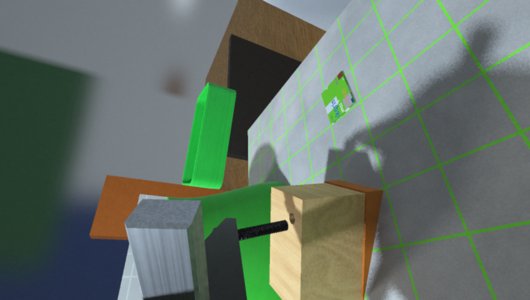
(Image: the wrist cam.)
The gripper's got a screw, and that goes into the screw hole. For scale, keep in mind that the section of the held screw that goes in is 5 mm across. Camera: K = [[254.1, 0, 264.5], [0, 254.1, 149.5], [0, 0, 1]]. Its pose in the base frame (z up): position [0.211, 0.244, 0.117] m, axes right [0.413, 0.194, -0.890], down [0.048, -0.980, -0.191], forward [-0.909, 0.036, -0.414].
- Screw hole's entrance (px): (292, 218)
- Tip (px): (286, 225)
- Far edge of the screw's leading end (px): (283, 225)
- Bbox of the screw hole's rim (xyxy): [289, 213, 294, 224]
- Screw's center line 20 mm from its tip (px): (245, 233)
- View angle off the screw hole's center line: 61°
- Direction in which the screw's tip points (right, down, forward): [0.90, -0.05, 0.44]
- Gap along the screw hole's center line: 6.2 mm
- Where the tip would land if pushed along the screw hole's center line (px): (297, 223)
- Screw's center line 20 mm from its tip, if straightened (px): (245, 231)

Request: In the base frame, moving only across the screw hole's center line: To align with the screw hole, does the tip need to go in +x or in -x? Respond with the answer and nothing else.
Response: -x

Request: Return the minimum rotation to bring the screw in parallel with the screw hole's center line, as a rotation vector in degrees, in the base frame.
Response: [-2, -2, 0]

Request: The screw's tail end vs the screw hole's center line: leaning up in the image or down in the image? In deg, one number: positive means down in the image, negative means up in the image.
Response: 3

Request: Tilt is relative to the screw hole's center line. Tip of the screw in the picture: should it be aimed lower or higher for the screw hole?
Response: lower

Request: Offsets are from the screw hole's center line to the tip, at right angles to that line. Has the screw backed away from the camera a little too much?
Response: No

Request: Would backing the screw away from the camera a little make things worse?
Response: No

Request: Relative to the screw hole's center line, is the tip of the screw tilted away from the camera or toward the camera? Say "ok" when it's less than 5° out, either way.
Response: ok

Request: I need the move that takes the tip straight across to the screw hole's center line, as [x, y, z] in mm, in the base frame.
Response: [-5.2, 0.7, 0.1]
